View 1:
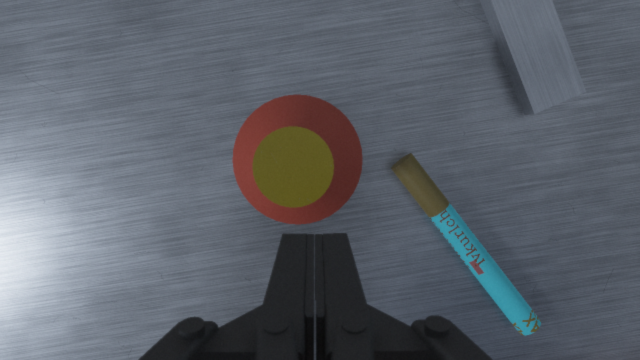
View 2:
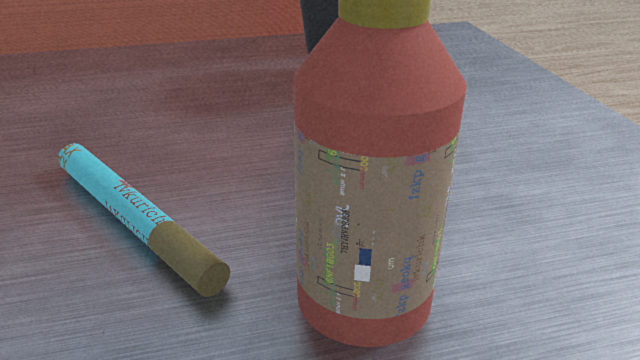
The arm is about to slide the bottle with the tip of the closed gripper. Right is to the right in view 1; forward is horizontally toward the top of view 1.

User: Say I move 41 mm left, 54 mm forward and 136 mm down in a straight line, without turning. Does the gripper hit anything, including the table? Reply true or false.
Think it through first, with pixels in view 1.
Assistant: Path of the gripper's tip: (314, 260) to (241, 99)
Height above the table: 172 mm to 36 mm
After 37 mm, a finger hits the bottle at (293, 206).
Answer: true
